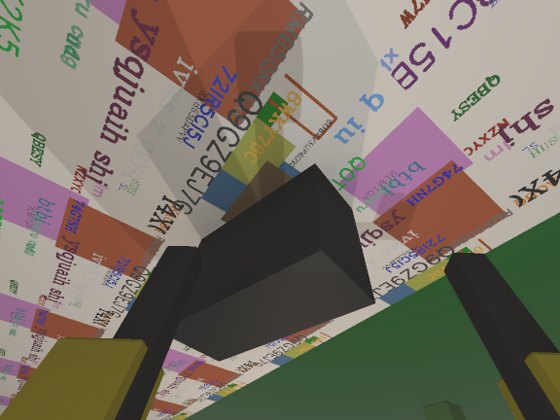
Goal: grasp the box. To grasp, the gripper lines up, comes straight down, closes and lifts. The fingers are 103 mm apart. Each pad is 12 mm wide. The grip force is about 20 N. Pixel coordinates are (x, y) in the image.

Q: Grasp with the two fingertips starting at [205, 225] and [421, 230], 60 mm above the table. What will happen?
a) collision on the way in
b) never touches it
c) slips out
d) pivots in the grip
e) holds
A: c
